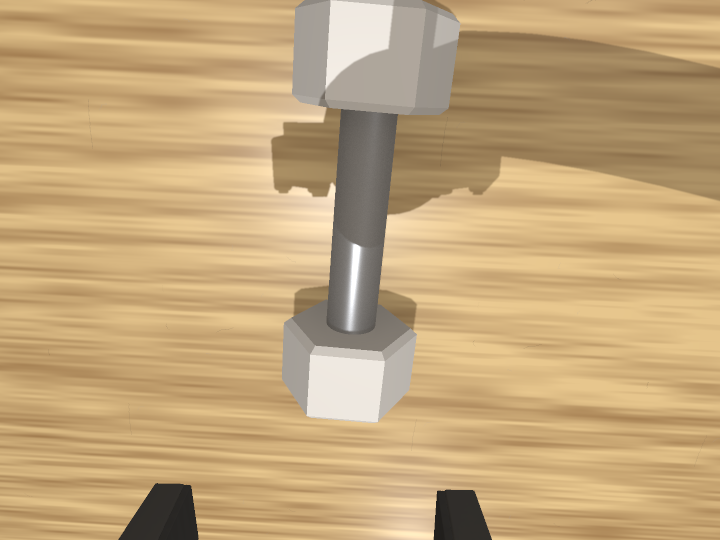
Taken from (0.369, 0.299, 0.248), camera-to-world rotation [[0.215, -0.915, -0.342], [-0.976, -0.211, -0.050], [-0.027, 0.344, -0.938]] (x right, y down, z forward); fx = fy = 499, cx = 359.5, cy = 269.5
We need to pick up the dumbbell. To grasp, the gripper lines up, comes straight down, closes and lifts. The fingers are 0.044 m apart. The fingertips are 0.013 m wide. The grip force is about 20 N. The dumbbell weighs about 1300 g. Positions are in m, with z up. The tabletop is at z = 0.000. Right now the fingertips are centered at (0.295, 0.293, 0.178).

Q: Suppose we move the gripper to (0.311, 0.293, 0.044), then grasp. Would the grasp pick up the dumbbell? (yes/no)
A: no

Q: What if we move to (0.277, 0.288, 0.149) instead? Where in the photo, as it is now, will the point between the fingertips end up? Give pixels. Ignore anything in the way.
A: (334, 479)

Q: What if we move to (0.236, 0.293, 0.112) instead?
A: (304, 488)

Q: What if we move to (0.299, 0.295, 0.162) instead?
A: (318, 438)

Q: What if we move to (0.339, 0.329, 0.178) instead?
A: (133, 252)

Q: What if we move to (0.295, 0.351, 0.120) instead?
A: (137, 313)

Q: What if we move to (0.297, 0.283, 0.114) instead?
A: (372, 347)
